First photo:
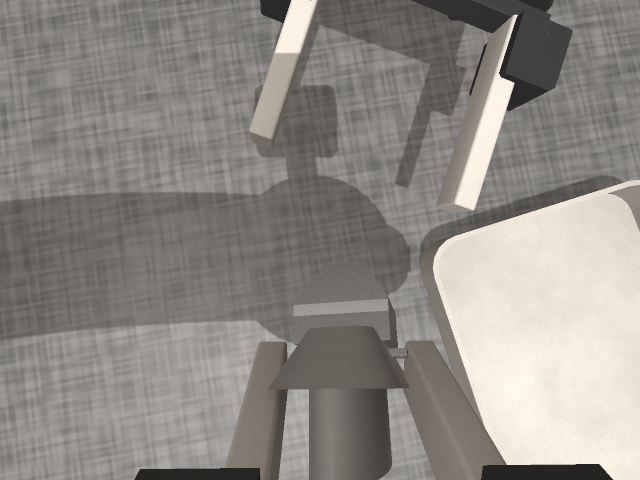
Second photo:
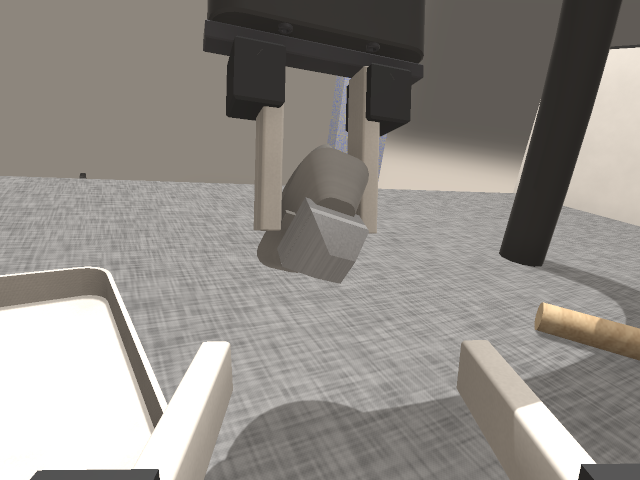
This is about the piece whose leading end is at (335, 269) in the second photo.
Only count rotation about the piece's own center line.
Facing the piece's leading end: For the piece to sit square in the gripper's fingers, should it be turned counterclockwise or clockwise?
counterclockwise

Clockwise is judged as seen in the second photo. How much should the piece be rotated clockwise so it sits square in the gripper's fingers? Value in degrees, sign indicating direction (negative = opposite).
-16

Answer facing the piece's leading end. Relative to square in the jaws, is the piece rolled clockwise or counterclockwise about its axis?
clockwise

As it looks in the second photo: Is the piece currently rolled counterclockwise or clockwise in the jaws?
clockwise
